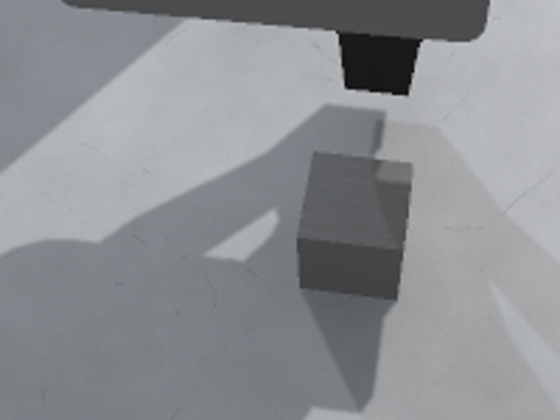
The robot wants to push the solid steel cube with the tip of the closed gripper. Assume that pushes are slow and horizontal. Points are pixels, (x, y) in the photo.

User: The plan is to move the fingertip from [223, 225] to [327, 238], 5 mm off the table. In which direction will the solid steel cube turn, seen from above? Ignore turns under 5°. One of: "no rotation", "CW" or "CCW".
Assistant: no rotation
